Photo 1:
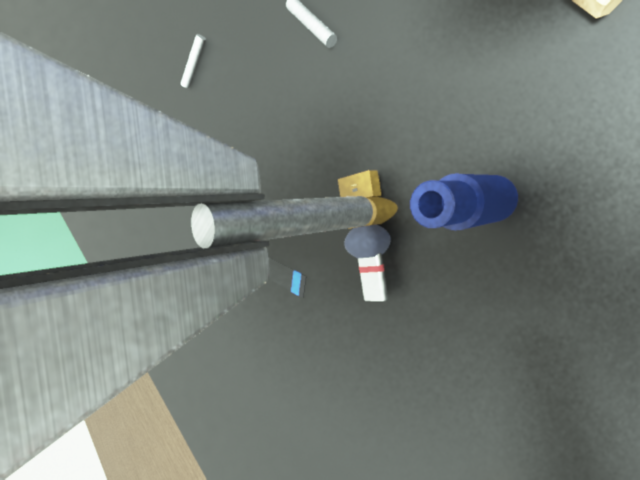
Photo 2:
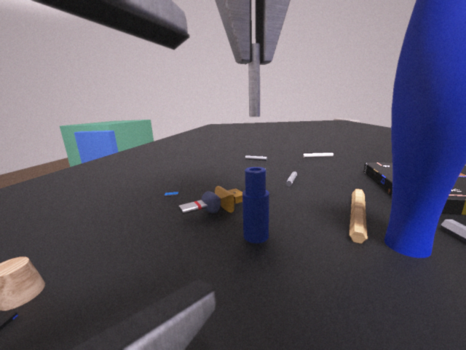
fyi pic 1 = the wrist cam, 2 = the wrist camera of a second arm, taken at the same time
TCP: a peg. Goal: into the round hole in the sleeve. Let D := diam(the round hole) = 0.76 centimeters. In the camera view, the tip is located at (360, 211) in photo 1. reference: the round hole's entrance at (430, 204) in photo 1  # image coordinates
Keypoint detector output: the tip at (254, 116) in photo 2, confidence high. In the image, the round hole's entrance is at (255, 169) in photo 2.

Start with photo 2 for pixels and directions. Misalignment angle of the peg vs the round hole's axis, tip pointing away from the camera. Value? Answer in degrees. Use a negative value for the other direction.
0
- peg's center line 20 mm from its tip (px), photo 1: (289, 217)
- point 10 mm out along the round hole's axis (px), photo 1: (412, 206)
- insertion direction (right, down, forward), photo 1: [0.69, -0.10, 0.72]
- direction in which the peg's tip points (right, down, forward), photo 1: [0.69, -0.10, 0.72]
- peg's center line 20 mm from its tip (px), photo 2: (254, 79)
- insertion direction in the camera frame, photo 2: [0.04, 0.96, 0.29]
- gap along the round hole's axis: 31.3 mm
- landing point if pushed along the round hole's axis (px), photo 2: (255, 169)
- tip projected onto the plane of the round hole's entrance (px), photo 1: (430, 204)

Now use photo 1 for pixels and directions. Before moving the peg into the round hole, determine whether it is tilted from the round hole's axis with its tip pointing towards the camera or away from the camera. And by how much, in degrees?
0°
